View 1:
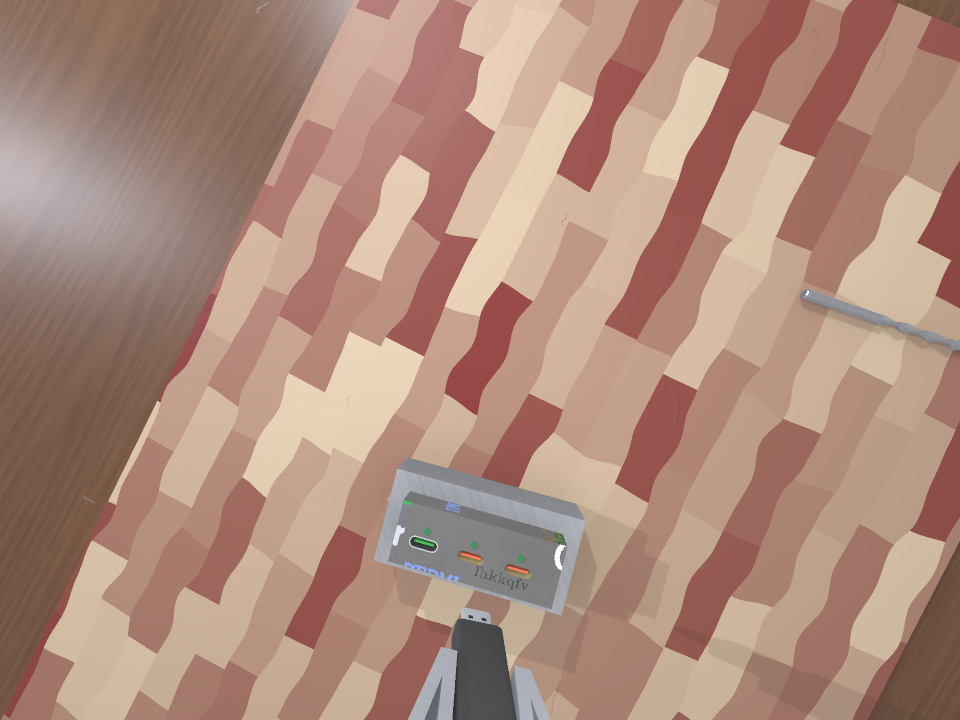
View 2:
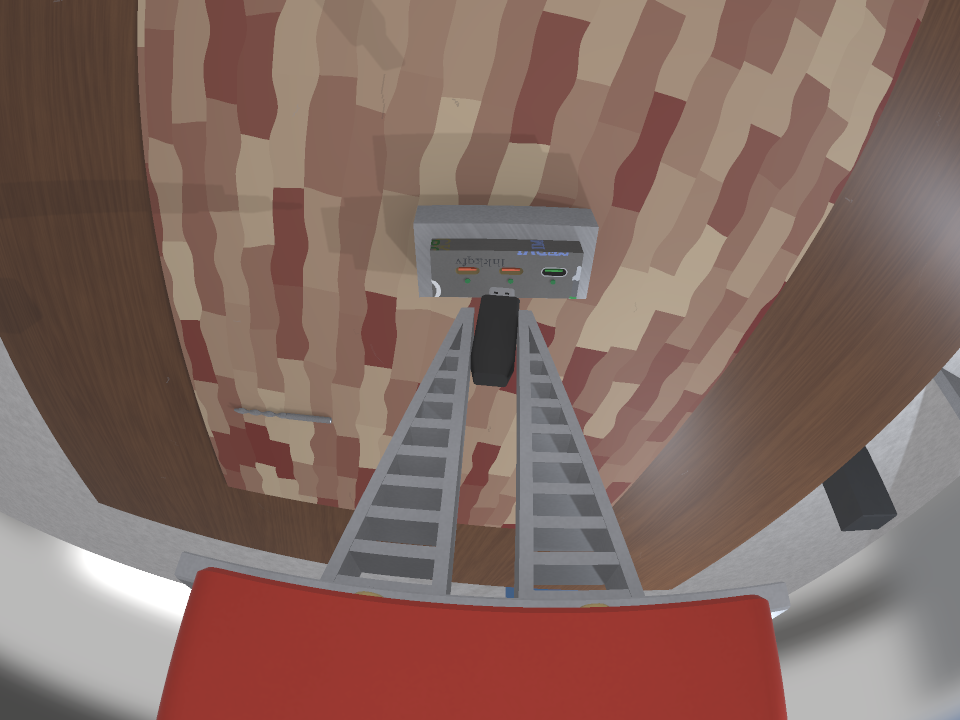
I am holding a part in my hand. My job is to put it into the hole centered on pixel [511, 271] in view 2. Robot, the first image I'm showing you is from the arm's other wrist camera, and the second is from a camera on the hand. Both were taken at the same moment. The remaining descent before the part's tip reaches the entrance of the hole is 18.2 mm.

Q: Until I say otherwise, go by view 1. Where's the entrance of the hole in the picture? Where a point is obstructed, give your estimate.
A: [470, 557]
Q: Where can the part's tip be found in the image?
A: [475, 613]
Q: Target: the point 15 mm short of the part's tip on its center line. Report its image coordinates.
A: [478, 660]
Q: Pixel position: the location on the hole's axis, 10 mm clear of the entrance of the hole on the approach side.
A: [467, 575]
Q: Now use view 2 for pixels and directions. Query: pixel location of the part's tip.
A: [502, 290]
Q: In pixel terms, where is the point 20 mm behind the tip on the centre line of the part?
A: [496, 329]
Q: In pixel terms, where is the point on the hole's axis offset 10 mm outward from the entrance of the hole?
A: [512, 287]
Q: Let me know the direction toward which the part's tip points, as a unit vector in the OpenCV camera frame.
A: [0.11, -0.70, 0.71]
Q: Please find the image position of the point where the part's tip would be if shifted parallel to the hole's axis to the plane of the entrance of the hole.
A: [500, 260]
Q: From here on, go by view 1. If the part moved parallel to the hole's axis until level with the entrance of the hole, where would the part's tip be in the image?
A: [479, 574]
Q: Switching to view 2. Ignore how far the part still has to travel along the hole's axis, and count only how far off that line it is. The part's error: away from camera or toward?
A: Toward the camera.
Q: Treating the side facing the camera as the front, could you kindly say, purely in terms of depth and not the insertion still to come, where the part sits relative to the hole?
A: In front of it
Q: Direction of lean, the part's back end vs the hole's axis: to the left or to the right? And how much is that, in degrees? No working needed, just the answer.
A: Left, 7°
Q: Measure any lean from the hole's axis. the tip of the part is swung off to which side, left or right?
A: right
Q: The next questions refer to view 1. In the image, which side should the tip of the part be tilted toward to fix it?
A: Right
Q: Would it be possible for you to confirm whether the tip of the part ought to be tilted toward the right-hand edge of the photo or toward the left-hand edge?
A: It ought to be tilted toward the right-hand edge.
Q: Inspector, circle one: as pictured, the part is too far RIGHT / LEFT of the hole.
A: Right
